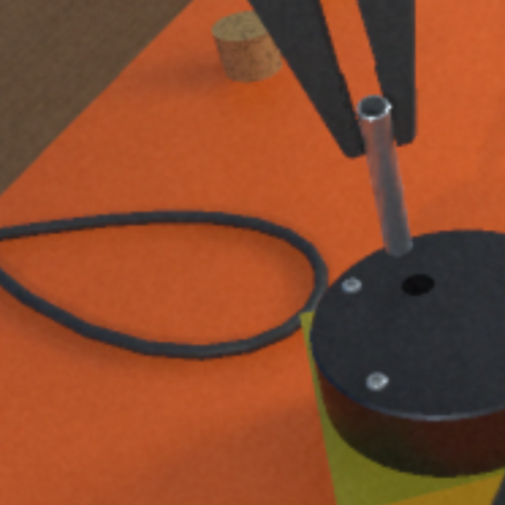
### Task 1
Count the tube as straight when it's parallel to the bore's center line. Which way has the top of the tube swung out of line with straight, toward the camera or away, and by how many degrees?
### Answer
Toward the camera, 19°
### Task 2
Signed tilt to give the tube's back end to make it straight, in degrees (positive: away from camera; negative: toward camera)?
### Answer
+19°
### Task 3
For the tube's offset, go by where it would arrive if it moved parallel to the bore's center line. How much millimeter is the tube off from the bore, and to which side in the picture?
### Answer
4 mm to the left
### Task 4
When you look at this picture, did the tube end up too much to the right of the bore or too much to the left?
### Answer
left
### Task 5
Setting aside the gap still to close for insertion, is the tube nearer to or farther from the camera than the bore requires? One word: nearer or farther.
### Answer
farther
